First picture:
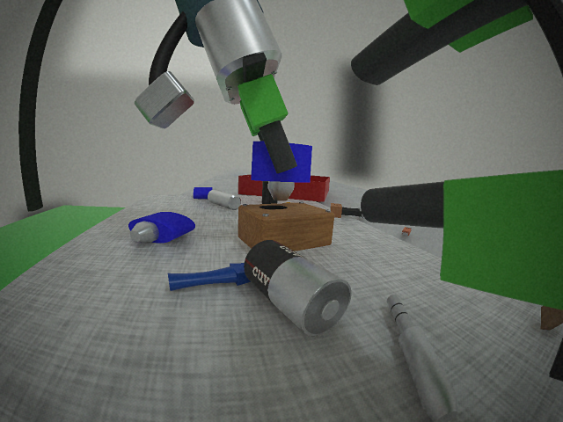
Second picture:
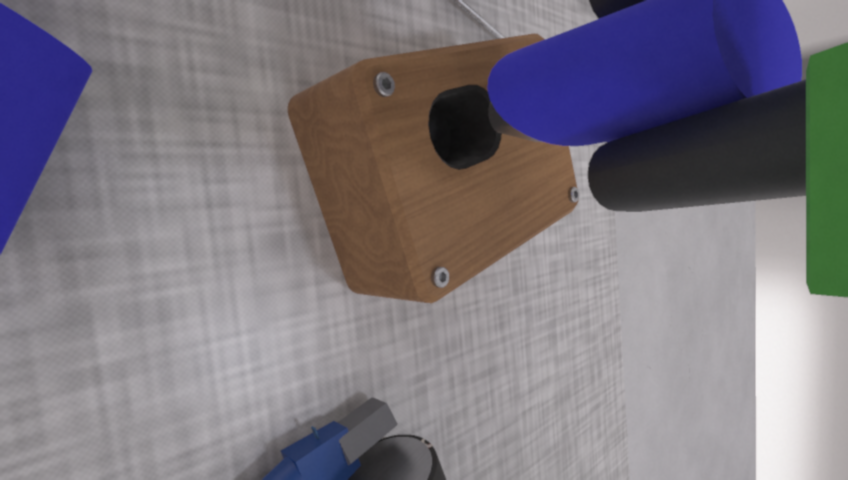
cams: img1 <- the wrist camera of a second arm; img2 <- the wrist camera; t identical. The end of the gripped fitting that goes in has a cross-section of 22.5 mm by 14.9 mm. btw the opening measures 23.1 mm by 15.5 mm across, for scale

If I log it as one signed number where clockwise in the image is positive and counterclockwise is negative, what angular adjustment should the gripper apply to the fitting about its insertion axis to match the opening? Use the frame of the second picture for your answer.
-13°
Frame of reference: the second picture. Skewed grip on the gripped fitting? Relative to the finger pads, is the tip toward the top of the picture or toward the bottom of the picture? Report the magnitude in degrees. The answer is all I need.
0°
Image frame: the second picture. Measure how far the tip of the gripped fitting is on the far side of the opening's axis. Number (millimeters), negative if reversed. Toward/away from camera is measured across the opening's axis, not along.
+6.1
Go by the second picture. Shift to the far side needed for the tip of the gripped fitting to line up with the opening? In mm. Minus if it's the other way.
-6.1
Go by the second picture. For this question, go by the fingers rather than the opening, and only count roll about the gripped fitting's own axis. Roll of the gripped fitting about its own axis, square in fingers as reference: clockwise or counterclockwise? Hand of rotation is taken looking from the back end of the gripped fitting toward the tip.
counterclockwise
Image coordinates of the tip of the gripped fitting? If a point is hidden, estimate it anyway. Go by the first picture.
[280, 200]
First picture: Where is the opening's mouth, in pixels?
[273, 207]
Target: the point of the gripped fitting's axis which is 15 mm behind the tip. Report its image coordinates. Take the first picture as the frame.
[281, 182]
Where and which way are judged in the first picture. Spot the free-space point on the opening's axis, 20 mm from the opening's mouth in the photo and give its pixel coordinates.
[274, 183]
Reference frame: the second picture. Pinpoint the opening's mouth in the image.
[468, 126]
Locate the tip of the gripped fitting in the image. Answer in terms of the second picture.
[505, 115]
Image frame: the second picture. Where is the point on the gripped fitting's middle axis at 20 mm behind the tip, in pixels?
[588, 93]
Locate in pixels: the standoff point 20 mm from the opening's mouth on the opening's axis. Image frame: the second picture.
[544, 106]
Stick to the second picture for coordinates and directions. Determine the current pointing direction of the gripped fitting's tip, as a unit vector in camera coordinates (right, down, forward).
[-0.67, 0.00, 0.74]
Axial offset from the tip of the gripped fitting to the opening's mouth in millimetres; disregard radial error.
6.1 mm
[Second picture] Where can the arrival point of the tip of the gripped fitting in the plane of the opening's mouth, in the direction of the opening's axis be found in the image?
[484, 121]
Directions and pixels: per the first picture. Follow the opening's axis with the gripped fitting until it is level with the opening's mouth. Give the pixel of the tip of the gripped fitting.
[279, 207]
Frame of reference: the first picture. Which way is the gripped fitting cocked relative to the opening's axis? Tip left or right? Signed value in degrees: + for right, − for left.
0
